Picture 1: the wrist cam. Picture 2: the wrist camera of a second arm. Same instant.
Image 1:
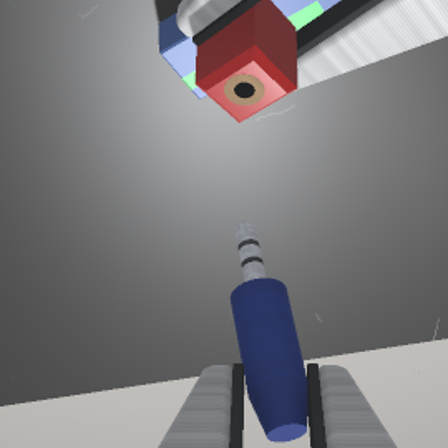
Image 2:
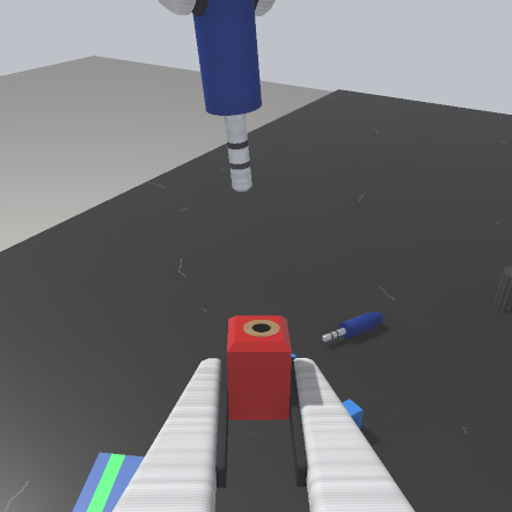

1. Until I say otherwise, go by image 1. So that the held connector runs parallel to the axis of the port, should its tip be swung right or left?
Right
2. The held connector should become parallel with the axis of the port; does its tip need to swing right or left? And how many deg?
10° right
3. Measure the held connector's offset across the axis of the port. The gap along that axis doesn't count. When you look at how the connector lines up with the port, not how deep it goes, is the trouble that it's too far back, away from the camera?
Yes
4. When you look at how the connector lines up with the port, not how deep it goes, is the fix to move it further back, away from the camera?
No
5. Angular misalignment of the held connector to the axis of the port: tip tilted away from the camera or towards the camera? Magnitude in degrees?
1° away
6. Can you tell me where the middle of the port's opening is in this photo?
(244, 90)
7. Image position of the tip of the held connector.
(244, 226)
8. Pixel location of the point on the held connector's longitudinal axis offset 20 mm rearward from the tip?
(265, 326)
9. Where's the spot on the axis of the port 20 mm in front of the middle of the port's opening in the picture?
(243, 177)
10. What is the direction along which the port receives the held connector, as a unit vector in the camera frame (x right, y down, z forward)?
[-0.02, -0.88, 0.47]
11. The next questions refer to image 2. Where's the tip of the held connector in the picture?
(242, 189)
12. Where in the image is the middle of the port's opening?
(261, 328)
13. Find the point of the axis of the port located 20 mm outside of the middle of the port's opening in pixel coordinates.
(262, 229)
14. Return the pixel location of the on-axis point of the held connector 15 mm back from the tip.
(233, 100)
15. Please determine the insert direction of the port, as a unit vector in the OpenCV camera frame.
[-0.01, 0.87, 0.50]
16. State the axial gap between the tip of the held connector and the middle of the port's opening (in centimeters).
2.66
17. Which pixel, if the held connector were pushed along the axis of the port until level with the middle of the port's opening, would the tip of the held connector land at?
(243, 321)
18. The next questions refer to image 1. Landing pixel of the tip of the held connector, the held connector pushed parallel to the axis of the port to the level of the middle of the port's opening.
(245, 108)
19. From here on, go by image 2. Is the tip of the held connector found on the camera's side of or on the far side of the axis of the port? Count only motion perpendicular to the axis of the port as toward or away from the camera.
Far side
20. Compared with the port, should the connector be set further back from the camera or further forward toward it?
Further forward
